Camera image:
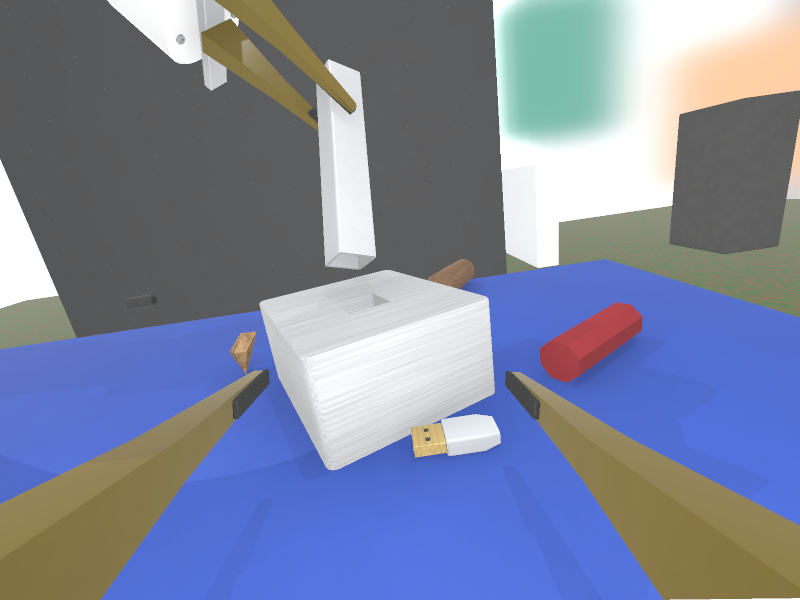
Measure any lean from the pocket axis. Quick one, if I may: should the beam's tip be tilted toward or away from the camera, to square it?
Away
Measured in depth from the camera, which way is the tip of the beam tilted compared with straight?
Toward the camera
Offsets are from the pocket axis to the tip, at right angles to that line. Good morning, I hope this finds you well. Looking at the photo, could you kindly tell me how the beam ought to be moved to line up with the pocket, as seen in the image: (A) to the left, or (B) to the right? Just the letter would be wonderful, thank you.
B
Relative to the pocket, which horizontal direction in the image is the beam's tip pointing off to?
Left
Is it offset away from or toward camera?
Away
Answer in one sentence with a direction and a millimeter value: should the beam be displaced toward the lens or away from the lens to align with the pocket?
It should be displaced 17 mm toward the lens.
